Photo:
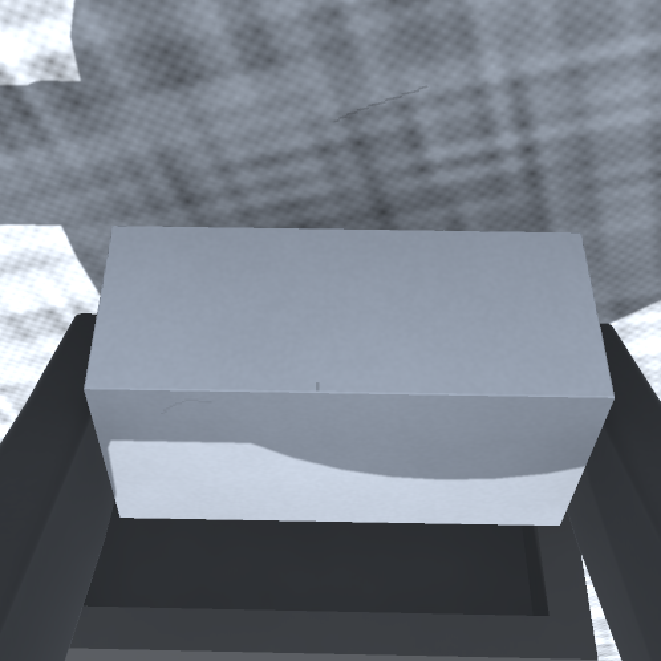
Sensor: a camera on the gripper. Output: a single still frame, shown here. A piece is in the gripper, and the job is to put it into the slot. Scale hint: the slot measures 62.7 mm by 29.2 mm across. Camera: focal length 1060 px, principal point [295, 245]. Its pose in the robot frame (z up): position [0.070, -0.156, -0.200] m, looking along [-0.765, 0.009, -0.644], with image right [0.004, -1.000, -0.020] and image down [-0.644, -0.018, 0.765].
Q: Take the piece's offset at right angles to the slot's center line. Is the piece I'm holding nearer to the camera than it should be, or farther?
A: It's farther than it should be.
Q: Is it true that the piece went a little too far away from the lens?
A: Yes
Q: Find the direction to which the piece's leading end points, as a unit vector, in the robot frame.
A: [-1.00, 0.00, 0.00]
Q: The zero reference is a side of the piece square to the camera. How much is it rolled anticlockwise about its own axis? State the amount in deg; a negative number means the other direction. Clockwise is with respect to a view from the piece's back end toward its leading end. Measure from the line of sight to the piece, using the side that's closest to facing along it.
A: 3
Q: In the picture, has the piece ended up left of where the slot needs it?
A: No
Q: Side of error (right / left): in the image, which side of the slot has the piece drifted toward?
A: Right
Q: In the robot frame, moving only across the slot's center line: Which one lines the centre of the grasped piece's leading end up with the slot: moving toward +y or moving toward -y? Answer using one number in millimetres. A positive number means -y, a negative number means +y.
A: -4.2
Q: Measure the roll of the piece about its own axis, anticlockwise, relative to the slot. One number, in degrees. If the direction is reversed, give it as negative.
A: 0
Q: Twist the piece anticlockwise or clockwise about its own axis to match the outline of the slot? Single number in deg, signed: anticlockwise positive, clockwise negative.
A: 0
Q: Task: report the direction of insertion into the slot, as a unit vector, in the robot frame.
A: [-1.00, 0.00, 0.00]
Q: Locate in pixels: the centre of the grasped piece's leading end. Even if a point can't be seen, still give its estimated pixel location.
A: [338, 442]
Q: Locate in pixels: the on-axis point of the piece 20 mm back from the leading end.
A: [343, 360]
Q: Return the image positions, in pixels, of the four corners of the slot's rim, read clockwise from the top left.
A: [95, 410], [522, 418], [549, 616], [63, 605]
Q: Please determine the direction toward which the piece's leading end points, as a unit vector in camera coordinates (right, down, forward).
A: [0.00, 0.64, 0.77]
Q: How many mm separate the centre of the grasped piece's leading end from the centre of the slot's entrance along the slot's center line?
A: 6.9 mm
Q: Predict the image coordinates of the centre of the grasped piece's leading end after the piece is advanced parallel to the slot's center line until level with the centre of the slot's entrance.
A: [337, 467]
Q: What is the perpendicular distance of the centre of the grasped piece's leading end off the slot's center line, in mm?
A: 7.4
